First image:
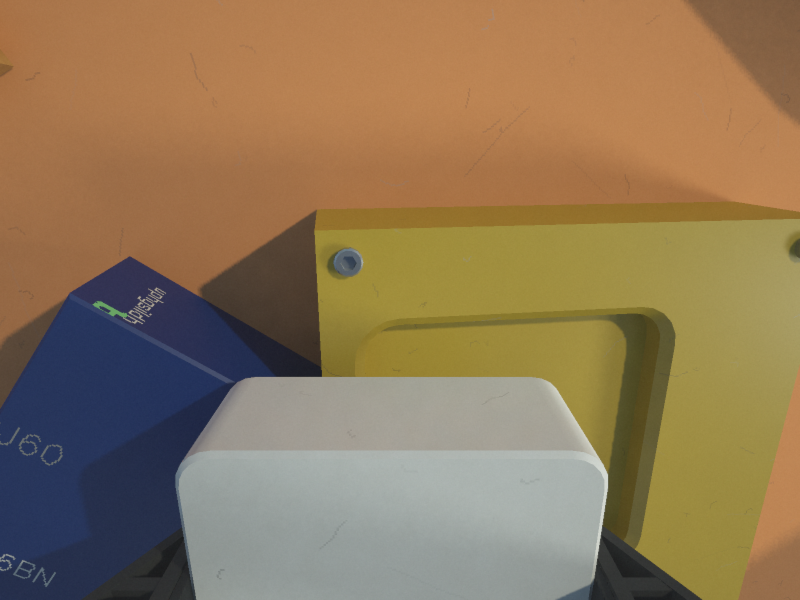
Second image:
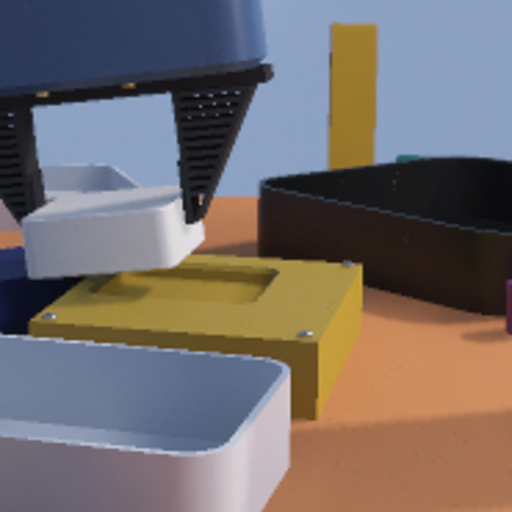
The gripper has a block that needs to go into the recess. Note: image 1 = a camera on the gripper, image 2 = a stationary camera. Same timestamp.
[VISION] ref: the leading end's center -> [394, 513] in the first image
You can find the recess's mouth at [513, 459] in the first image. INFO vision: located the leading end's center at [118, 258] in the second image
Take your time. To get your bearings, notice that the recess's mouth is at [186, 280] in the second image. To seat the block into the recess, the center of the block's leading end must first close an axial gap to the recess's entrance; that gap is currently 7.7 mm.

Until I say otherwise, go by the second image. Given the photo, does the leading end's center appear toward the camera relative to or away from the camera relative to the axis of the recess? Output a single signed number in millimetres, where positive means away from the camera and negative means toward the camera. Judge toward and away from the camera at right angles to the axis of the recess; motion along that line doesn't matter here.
2.1
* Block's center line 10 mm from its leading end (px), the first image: [393, 555]
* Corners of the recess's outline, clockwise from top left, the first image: [364, 330], [671, 315], [629, 559], [370, 589]
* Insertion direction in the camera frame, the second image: [-0.01, 0.99, 0.11]
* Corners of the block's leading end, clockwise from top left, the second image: [26, 280], [70, 249], [204, 239], [172, 269]
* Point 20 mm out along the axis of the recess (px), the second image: [187, 229]
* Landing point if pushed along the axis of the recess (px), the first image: [389, 487]
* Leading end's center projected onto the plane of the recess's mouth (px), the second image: [118, 278]
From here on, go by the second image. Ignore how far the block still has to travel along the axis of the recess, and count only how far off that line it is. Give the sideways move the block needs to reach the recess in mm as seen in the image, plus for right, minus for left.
+26.3 mm
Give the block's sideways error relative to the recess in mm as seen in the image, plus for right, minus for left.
-26.3 mm
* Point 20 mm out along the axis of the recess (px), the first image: [554, 529]
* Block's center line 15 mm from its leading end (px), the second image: [113, 220]
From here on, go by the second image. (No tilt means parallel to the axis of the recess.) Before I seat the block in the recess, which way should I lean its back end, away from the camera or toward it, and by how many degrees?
Toward the camera, by 2 degrees.
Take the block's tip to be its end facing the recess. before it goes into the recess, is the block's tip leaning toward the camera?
yes
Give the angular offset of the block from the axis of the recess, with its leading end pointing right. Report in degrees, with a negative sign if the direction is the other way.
8
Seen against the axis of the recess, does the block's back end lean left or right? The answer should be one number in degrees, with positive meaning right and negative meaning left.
-8
